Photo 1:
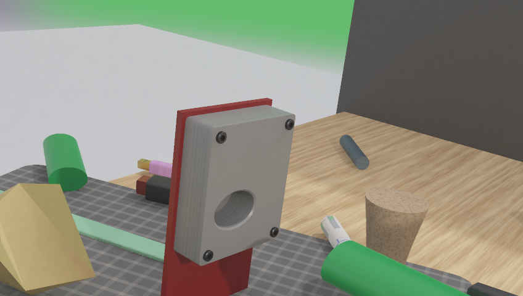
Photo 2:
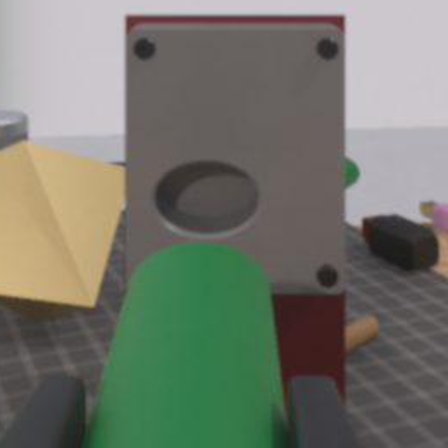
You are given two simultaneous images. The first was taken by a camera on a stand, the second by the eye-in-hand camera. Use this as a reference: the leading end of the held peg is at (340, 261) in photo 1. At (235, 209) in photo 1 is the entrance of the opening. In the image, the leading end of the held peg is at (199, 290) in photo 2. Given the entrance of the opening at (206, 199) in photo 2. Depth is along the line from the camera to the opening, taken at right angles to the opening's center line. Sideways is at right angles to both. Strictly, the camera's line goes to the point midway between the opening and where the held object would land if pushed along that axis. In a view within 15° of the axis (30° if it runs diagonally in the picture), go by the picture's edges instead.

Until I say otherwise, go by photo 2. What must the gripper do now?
It's lined up and straight, so slide it straight in.
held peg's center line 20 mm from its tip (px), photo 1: (374, 278)
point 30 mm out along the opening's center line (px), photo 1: (276, 230)
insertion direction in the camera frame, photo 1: [-0.73, -0.30, 0.62]
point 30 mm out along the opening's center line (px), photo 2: (204, 231)
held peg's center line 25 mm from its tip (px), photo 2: (194, 341)
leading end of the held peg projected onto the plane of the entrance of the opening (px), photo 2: (206, 198)
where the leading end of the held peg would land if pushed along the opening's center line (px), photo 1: (235, 209)
